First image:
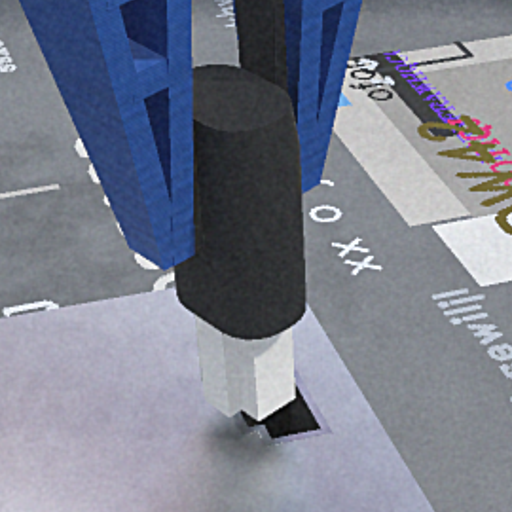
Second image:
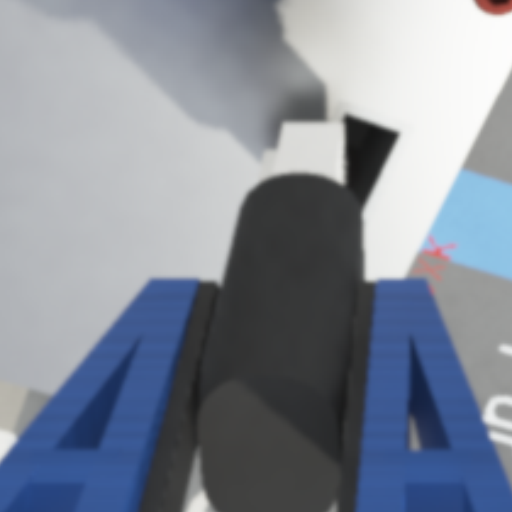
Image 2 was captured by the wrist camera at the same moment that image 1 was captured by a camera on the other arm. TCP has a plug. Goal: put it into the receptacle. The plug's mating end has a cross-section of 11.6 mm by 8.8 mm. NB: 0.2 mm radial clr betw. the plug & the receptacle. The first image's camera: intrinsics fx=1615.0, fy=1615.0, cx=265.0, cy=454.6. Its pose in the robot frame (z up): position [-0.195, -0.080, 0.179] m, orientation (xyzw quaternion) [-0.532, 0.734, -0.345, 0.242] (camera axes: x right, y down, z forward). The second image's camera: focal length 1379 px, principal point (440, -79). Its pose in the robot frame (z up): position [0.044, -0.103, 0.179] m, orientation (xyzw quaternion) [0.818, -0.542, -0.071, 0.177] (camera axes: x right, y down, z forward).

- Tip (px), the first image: (248, 390)
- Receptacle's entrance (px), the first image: (281, 407)
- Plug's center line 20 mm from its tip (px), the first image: (238, 269)
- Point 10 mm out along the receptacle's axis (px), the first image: (283, 348)
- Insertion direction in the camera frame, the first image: [-0.01, 0.76, 0.65]
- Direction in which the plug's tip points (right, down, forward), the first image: [0.05, 0.73, 0.68]
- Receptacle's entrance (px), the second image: (353, 164)
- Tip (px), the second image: (315, 167)
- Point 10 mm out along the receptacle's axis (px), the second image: (355, 213)
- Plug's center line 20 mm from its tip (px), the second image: (298, 274)
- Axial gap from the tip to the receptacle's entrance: 3.8 mm
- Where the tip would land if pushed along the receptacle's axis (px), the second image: (315, 149)
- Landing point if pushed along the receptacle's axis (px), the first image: (247, 413)

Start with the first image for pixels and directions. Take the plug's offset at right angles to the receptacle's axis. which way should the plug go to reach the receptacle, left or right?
right

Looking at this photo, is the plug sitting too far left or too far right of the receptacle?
It's sitting too far left.

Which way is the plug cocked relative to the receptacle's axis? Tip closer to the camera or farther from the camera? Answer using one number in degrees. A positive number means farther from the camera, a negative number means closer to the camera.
3

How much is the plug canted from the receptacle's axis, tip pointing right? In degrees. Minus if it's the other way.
3

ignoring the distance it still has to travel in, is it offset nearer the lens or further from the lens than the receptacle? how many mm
nearer the lens, 1.4 mm

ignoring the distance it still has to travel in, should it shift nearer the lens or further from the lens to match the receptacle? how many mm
further from the lens, 1.4 mm

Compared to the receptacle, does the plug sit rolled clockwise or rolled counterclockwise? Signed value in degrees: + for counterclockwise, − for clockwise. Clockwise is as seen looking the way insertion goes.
24
